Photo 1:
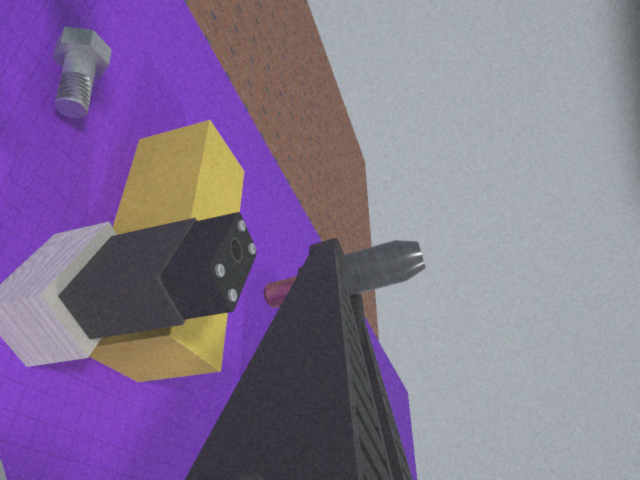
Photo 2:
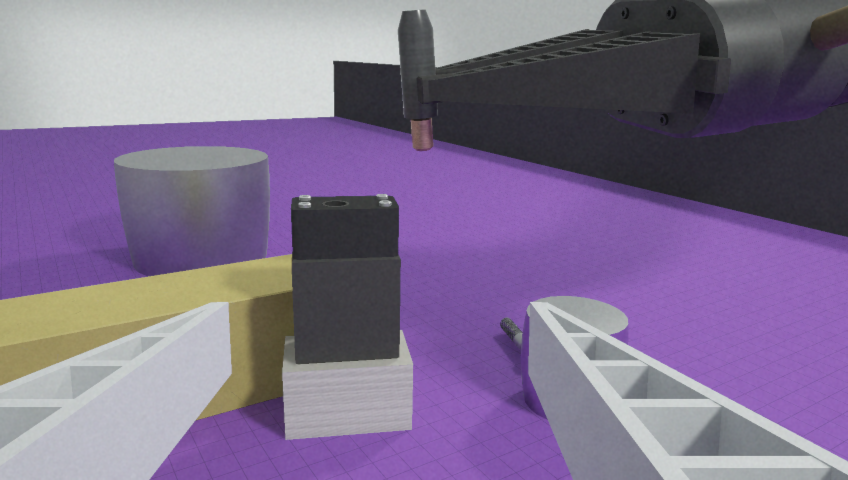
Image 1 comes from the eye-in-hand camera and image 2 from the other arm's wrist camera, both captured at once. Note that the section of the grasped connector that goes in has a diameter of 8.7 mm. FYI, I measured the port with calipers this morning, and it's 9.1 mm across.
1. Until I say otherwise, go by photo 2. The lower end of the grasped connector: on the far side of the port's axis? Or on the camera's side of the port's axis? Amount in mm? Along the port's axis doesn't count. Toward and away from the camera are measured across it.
3.7 mm to the far side
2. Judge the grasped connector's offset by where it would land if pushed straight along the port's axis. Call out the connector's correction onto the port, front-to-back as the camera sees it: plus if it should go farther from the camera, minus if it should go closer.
-3.7 mm
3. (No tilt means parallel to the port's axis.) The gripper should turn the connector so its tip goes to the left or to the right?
So the tip goes to the left.
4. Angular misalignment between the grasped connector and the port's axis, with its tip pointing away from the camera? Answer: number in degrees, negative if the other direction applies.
3
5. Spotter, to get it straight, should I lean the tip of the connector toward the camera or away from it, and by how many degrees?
Toward the camera, 3°
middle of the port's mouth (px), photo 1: [236, 249]
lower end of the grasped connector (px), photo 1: [267, 297]
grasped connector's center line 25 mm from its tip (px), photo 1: [335, 278]
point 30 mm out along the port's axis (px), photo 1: [303, 236]
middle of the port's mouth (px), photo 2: [335, 203]
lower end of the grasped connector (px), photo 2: [423, 149]
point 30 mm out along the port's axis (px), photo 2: [334, 131]
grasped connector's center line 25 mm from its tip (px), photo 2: [419, 88]
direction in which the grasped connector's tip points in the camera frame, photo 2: [0.06, 0.93, 0.35]
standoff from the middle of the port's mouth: 22.4 mm
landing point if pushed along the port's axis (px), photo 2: [422, 202]
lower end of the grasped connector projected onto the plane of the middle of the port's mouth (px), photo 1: [209, 306]
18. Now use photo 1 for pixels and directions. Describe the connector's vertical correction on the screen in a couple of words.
Move it up
